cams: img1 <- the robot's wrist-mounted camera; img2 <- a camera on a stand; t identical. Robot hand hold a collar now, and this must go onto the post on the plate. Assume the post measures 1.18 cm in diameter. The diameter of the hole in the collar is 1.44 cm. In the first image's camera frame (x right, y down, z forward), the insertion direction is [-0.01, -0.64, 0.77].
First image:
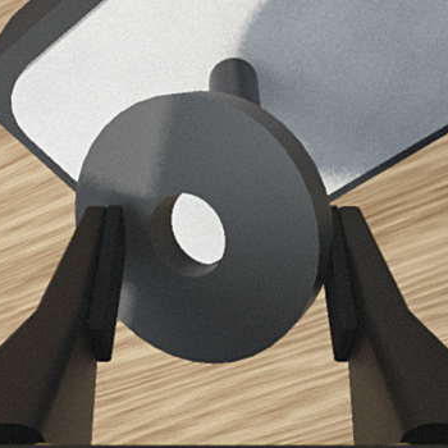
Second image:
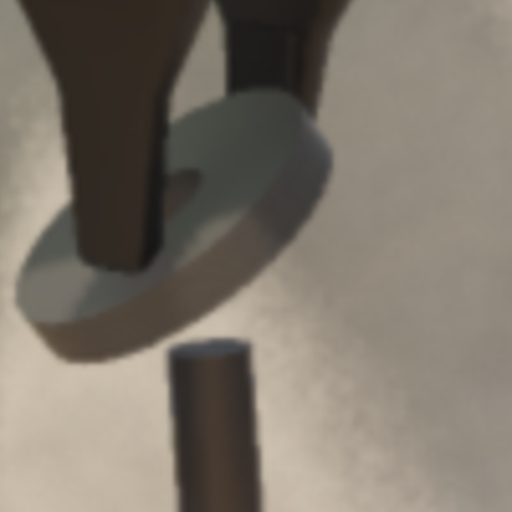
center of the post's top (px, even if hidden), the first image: (237, 173)
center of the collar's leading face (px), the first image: (207, 225)
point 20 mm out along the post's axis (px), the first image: (240, 236)
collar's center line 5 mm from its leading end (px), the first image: (193, 232)
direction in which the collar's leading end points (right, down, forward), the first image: [0.44, -0.28, 0.85]
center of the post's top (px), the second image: (208, 347)
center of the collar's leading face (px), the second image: (189, 246)
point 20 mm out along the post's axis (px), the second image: (198, 201)
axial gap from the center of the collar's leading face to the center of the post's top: 15 mm
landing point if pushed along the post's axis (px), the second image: (197, 356)
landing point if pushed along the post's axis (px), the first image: (207, 178)
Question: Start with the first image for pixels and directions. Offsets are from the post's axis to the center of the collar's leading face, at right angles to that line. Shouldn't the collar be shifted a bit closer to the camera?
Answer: Yes
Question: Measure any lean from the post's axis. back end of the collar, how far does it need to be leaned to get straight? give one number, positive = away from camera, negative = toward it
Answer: +22°
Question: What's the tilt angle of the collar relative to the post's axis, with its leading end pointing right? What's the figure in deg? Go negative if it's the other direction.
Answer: 26
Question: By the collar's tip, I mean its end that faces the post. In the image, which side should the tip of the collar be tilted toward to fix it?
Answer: Left
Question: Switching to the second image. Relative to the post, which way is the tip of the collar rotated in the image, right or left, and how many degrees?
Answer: Right, 30 degrees
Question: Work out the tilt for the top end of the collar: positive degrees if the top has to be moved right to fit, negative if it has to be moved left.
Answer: +30°
